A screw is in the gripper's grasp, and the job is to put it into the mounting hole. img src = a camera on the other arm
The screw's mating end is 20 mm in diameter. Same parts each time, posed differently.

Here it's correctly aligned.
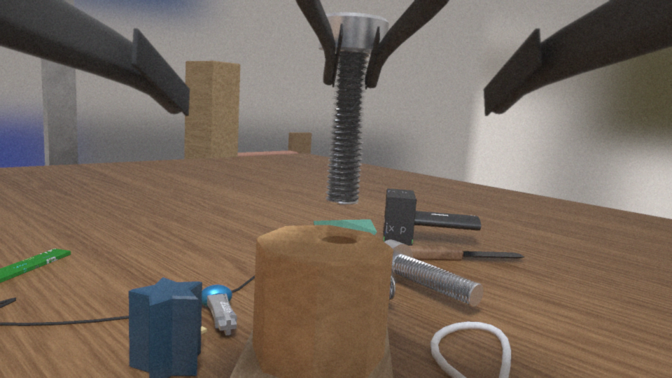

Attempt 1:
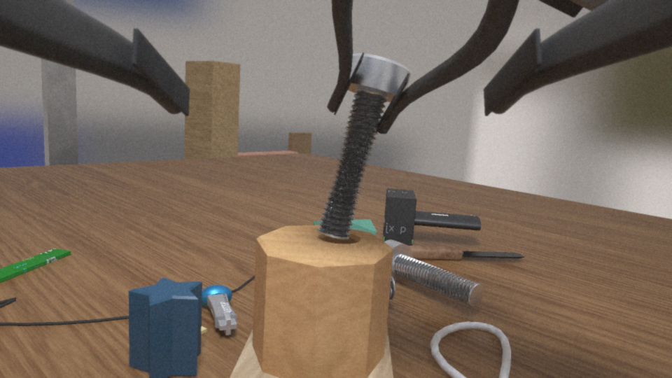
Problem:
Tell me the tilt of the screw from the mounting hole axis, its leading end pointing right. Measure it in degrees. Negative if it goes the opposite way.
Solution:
-11

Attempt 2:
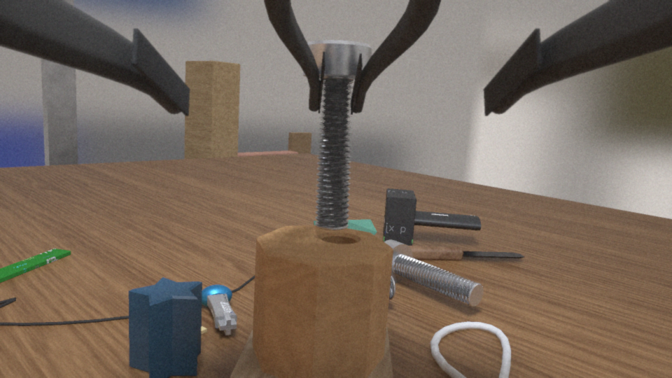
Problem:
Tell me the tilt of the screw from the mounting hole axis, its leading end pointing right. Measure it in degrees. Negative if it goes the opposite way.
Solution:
2

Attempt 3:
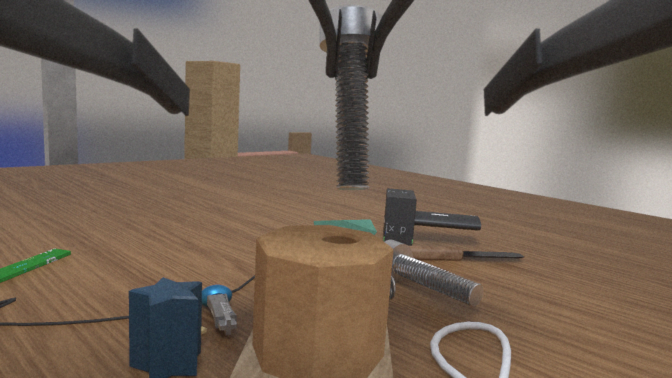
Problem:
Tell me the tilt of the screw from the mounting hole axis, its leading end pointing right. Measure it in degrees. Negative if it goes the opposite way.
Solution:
5

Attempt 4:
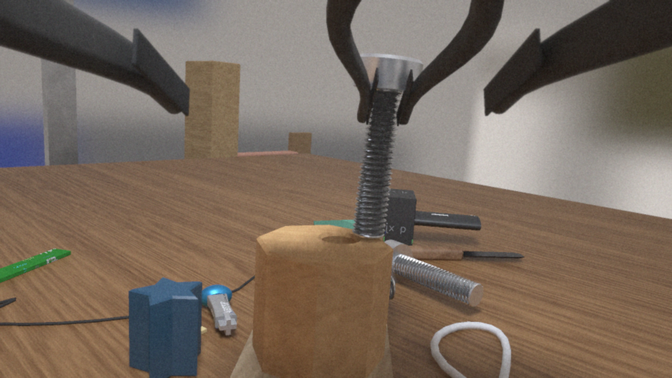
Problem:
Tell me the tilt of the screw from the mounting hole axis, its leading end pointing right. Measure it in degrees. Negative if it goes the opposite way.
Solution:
-3

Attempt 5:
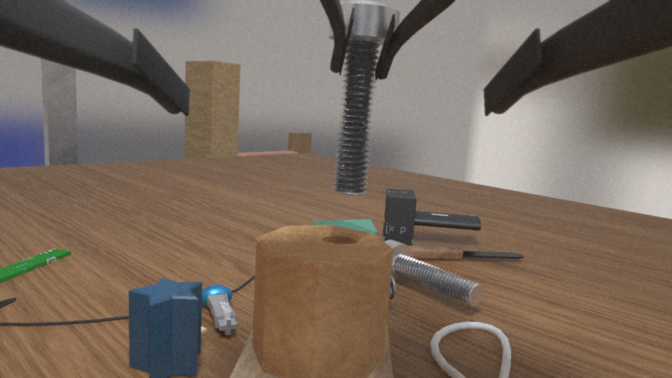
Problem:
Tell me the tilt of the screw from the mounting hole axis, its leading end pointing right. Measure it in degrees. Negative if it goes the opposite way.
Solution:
-1

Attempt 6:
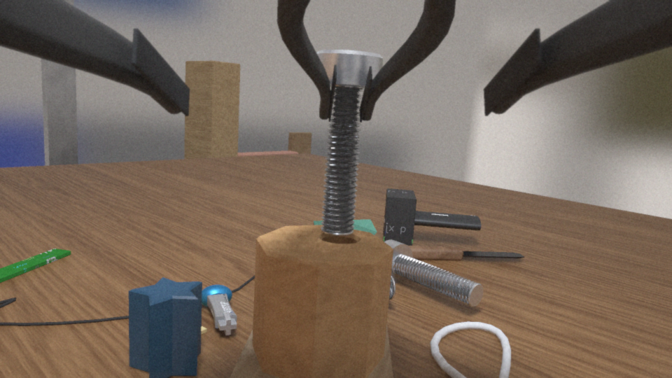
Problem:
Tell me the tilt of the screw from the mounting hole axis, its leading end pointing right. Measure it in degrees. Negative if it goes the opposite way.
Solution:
0

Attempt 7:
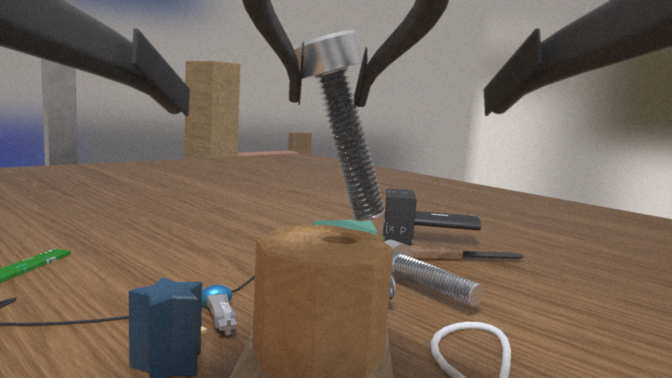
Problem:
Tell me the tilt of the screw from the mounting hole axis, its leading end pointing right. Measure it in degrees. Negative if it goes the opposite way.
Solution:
19
